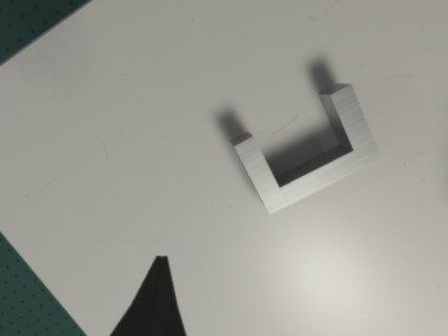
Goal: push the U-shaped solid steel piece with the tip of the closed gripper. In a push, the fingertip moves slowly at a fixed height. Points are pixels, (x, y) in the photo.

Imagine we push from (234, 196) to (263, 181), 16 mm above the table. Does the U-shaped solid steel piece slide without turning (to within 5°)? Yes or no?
Yes

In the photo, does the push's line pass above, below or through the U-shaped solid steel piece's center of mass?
Through it

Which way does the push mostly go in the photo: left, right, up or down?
right
